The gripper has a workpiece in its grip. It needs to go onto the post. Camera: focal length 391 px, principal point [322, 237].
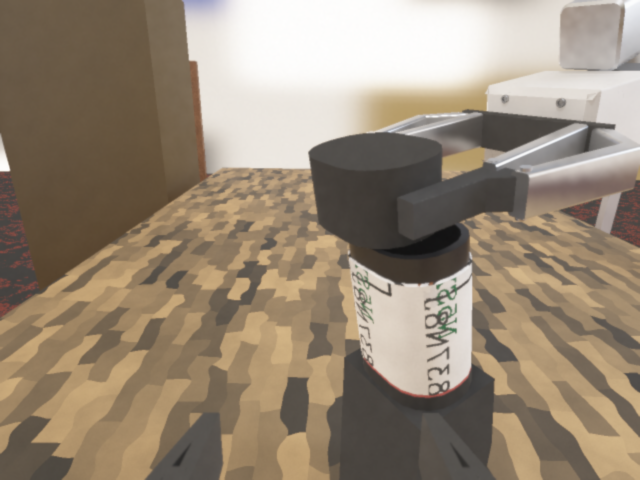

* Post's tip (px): [404, 229]
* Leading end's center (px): [376, 218]
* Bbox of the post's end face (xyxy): [347, 207, 468, 259]
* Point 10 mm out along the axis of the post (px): [403, 209]
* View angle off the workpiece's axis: 65°
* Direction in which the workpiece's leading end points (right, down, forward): [0.13, 0.88, 0.46]
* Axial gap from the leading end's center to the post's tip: 2 mm
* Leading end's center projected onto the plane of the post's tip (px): [376, 221]
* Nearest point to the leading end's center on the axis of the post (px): [404, 226]
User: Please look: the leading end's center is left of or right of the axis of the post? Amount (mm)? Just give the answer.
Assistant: 13 mm left
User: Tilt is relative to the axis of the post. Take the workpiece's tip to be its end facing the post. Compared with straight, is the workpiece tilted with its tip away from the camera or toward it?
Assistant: It's tilted with its tip away from the camera.
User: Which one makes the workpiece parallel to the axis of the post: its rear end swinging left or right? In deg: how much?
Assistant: 1° left
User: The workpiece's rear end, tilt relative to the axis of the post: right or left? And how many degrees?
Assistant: 1° right
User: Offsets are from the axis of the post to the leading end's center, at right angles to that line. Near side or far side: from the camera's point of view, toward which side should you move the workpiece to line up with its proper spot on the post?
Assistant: Near side
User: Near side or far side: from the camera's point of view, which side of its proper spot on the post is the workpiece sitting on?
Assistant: Far side
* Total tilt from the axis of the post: 3°
